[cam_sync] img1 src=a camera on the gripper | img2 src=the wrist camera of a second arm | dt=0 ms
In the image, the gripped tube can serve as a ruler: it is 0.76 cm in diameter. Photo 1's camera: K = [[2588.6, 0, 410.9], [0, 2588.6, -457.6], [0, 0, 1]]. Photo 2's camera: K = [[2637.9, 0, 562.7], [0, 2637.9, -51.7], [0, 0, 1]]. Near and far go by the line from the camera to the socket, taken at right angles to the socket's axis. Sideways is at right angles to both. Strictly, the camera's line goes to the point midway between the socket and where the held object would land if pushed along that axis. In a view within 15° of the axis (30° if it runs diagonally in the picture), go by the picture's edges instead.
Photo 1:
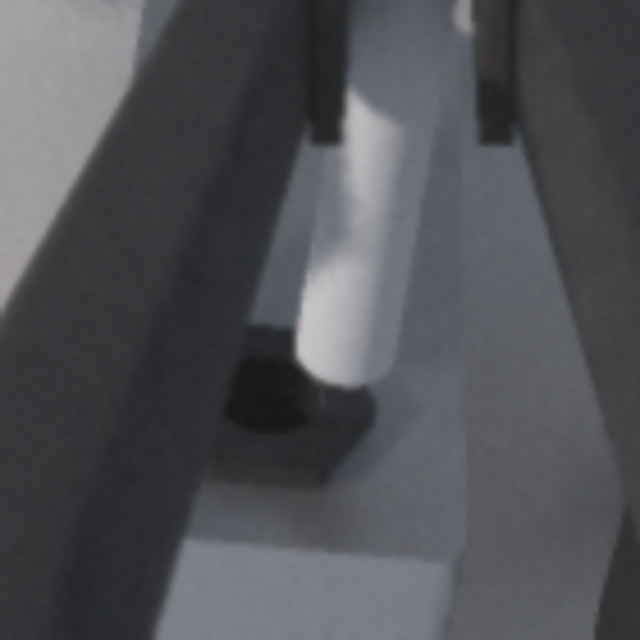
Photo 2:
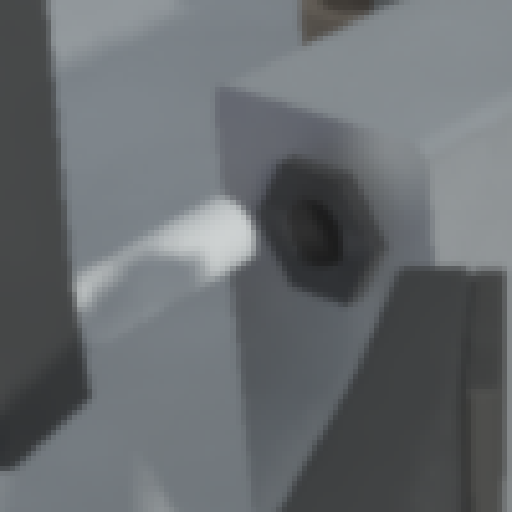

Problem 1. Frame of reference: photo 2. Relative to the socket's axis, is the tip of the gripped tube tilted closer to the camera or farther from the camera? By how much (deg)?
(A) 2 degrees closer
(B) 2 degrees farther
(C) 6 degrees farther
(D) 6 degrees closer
A
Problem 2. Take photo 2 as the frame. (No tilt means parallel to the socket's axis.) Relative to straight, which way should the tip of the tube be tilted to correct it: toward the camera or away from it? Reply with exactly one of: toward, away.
away
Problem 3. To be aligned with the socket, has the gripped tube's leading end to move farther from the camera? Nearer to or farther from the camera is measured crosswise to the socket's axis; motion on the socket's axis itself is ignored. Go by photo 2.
No
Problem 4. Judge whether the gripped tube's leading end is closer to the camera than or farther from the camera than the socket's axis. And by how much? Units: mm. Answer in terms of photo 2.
3 mm farther
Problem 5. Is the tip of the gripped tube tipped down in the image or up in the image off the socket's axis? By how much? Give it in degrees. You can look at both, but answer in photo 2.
1 degree up
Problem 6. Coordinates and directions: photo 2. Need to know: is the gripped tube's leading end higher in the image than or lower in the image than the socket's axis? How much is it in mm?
5 mm higher
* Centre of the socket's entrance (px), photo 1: (269, 393)
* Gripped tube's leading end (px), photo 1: (345, 350)
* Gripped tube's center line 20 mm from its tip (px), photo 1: (380, 138)
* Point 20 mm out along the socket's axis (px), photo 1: (294, 193)
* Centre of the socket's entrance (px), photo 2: (313, 234)
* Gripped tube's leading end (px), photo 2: (228, 229)
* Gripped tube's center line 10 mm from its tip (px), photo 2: (158, 269)
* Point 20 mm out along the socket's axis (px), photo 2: (177, 310)
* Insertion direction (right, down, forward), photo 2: [0.61, -0.30, 0.73]
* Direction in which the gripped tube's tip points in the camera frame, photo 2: [0.63, -0.33, 0.70]
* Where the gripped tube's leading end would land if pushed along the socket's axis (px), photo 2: (275, 204)
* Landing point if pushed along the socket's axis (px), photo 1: (336, 419)
